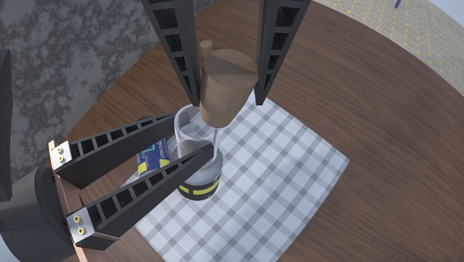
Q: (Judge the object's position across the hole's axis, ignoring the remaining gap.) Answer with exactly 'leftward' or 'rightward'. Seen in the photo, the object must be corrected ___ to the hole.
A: leftward
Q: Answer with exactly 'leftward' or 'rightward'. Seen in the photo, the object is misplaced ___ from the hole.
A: rightward
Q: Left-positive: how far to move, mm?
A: 12 mm
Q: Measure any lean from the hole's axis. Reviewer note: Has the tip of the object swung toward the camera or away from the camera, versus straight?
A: The tip has swung 3.9° away from the camera.
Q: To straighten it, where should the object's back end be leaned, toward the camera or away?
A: It should be leaned away from the camera.
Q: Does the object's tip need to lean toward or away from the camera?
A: It needs to lean toward the camera.
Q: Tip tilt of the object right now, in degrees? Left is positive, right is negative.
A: +5.4°
